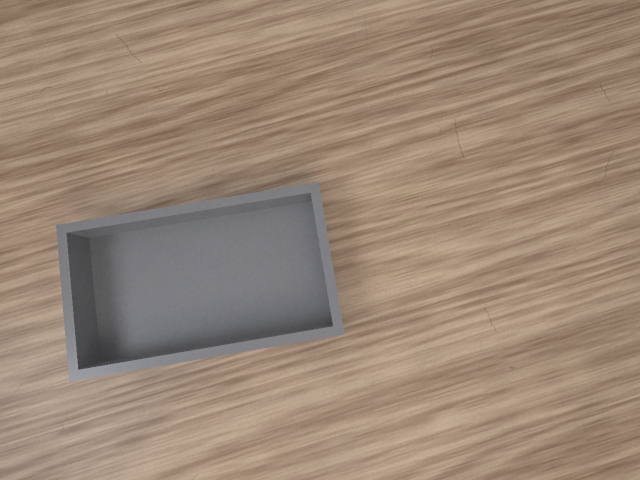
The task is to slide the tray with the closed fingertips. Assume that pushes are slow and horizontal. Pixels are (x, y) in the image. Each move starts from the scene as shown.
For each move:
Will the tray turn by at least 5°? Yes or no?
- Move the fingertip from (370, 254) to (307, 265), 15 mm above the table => No
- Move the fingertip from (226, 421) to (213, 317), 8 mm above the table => No
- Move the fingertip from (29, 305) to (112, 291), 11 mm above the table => No
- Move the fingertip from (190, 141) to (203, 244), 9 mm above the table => No
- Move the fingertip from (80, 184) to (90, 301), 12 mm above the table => Yes
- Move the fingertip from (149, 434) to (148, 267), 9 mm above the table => Yes
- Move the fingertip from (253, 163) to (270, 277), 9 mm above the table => Yes
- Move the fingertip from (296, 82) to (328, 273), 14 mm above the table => Yes
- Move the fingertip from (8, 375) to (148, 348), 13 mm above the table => Yes
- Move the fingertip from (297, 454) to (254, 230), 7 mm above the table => Yes
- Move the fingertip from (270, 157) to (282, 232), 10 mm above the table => Yes
